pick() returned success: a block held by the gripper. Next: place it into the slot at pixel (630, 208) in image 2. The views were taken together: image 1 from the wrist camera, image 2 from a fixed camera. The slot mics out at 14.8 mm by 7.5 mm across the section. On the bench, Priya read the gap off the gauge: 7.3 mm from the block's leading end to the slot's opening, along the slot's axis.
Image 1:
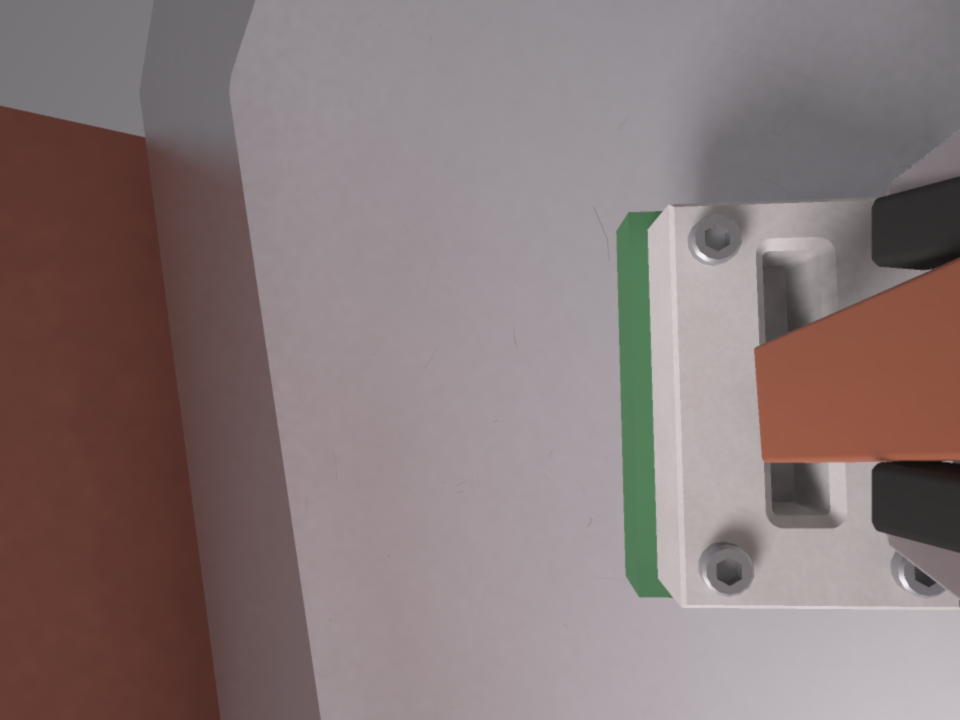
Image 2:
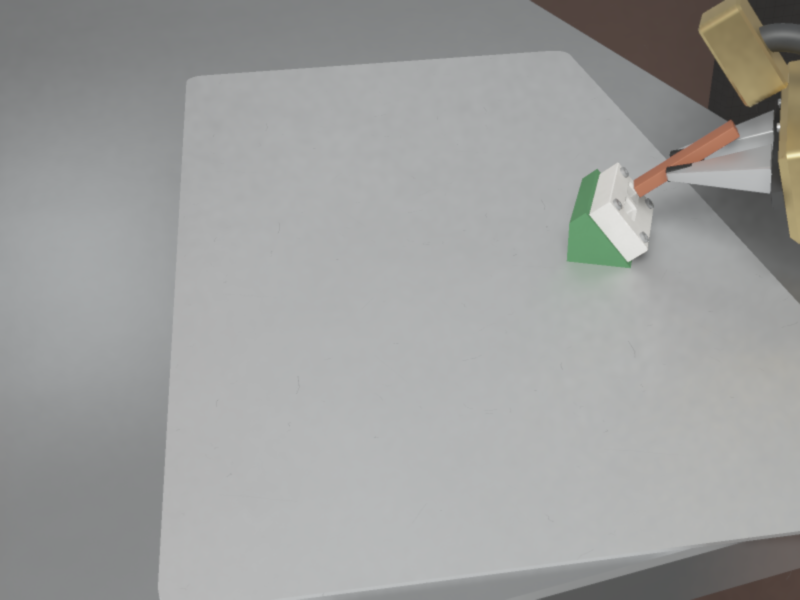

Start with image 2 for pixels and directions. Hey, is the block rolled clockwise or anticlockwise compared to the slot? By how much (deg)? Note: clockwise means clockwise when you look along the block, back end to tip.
Clockwise, 1 degree

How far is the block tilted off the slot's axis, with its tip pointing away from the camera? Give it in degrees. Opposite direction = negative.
-8

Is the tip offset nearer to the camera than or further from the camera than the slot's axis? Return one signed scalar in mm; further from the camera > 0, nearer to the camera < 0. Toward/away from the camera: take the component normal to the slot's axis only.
6

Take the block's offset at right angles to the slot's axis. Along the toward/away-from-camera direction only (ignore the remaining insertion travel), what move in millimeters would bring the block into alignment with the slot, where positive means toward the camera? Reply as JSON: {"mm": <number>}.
{"mm": 6}

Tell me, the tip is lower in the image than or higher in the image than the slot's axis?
Higher

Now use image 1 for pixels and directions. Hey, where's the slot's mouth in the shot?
(804, 461)

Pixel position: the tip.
(784, 403)

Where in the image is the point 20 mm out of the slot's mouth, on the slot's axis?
(903, 484)

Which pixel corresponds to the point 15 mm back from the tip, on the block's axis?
(862, 387)

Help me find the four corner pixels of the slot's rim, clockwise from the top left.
(772, 405), (831, 404), (836, 517), (776, 517)

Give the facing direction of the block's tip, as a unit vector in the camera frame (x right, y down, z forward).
[0.01, 0.17, 0.99]

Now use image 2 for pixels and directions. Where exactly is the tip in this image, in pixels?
(636, 189)

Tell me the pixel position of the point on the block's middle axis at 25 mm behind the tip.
(675, 165)

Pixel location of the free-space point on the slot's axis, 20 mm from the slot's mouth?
(660, 190)

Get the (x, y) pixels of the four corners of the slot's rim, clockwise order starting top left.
(627, 198), (635, 208), (633, 219), (625, 209)

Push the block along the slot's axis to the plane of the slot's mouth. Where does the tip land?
(625, 195)

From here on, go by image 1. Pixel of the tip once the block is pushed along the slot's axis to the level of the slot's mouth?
(759, 402)

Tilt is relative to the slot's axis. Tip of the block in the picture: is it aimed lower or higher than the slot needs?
lower

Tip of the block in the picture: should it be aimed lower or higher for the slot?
higher

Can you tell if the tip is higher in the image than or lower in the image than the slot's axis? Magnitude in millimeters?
Higher, 7 mm

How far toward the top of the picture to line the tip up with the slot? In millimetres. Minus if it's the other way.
-7
